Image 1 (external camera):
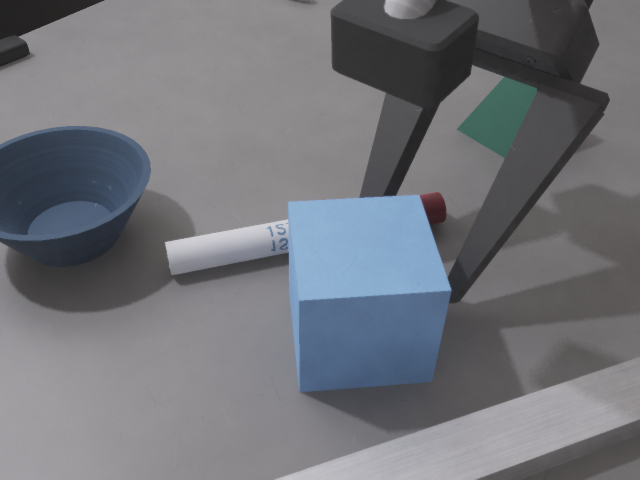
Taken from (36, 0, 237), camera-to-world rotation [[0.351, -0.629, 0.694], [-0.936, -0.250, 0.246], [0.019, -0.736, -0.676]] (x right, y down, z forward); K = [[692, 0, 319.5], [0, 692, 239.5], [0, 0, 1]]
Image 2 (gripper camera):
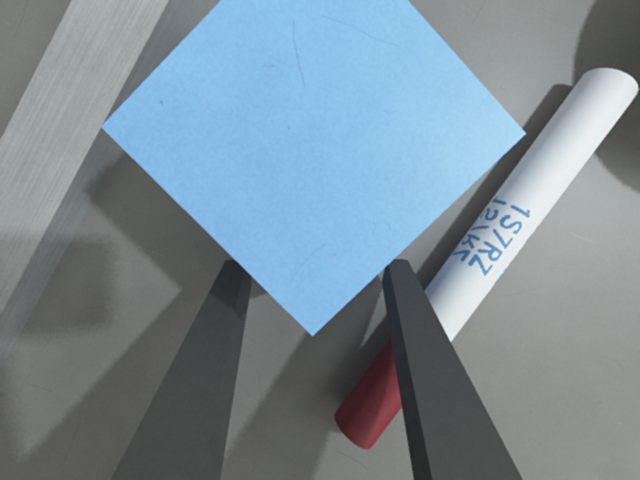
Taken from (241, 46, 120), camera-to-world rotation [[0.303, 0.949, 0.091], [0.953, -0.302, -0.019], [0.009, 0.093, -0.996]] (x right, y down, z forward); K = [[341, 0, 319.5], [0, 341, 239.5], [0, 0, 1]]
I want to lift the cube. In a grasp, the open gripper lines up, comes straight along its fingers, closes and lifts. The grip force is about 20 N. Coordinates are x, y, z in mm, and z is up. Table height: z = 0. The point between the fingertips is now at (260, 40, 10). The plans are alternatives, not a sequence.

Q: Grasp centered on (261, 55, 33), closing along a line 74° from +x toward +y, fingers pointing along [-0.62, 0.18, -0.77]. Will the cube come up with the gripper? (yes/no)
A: no

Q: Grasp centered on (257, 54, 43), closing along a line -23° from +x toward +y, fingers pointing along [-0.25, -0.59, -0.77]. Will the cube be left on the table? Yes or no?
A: Yes
